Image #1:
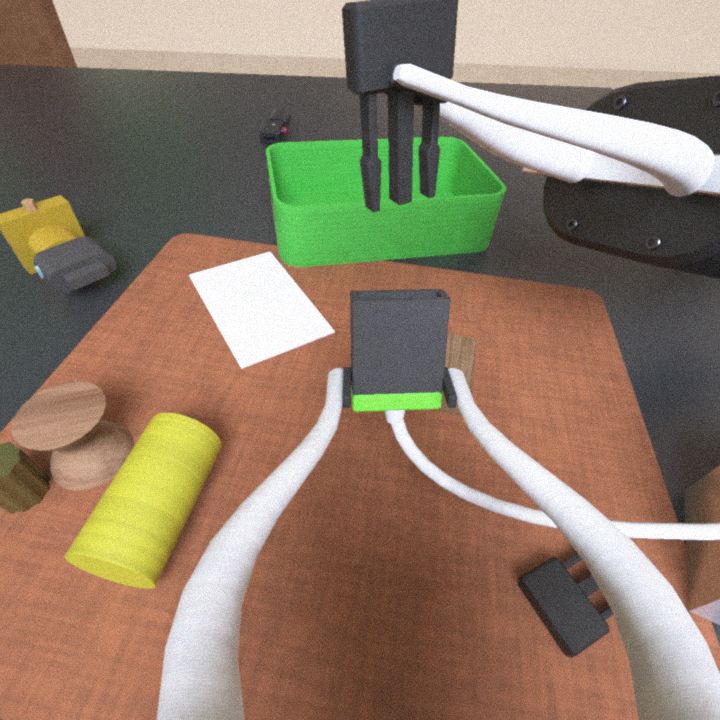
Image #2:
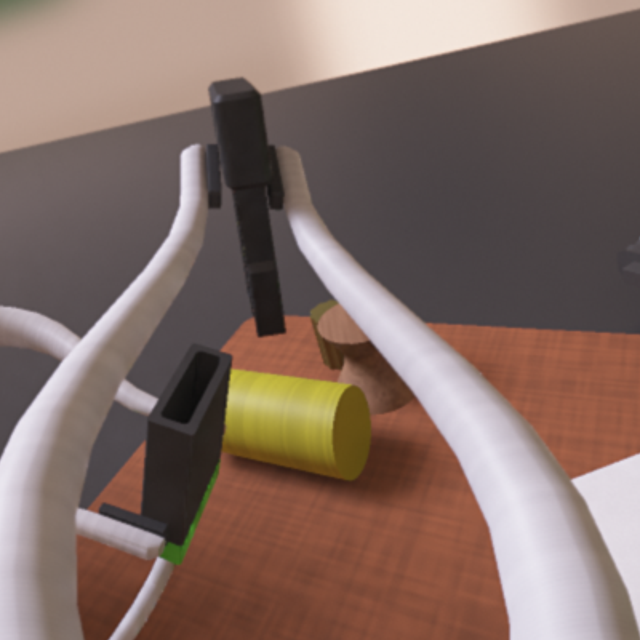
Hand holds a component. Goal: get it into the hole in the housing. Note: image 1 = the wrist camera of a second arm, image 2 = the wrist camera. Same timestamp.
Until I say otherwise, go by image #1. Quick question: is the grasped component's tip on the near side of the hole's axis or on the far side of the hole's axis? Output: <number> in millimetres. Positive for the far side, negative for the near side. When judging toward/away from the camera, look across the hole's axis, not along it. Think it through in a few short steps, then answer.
Image #1: tip at (400, 201), hole at (399, 294)
Image #2: tip at (265, 311), hole at (193, 384)
Let g be the gap along the axis, d the offset away from image #1's camera, and s the offset to the right in image #1
s ≈ -0.6 mm
In image #1 it looks 27.1 mm out along the axis: 0.96 g + 0.28 d = 27.1
In image #2 it looks 13.0 mm across the axis (right is positive): 0.91 d - 0.42 s = 13.0
Solving: g = 24.1 mm, d = 14.0 mm
Answer: 14.0
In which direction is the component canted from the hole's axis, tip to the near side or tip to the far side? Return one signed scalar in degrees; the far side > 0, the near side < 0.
17
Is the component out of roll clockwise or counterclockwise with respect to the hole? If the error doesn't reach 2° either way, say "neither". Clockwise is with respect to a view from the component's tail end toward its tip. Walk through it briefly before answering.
Across its tip, its midline runs from (368, 209) to (430, 193)
Matched to the hole, that would run from (365, 204) to (435, 198)
So it's rolled about 21° counterclockwise
Answer: Counterclockwise
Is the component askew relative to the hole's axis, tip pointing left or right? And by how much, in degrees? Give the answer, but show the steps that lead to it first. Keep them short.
Tip at (400, 201)
30 mm back along its center line: (400, 81)
If it were straight, that would be at (404, 81)
The difference has a component of 3.6 px left
At about 3.92 px/mm, that's 3.6 / 3.92 = 0.9 mm
Its tail end leans asin(0.9 / 30) = 2° that way, so its tip points right
Answer: 2° right
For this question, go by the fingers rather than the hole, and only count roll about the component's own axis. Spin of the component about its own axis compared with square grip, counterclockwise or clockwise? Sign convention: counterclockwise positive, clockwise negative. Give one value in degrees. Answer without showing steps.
0
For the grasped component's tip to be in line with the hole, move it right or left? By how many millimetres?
0.6 mm right
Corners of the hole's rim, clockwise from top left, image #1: (357, 292), (437, 290), (442, 296), (358, 298)
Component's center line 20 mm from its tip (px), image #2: (251, 216)
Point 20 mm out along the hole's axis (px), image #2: (200, 306)
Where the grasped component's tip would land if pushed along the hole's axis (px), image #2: (252, 409)
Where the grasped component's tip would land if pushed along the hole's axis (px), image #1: (397, 281)
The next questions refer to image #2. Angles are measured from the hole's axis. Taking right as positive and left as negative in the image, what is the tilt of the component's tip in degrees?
15°
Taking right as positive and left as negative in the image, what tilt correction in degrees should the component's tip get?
-15°
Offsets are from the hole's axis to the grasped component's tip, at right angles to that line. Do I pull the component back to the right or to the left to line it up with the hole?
left
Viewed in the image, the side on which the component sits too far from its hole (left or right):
Right
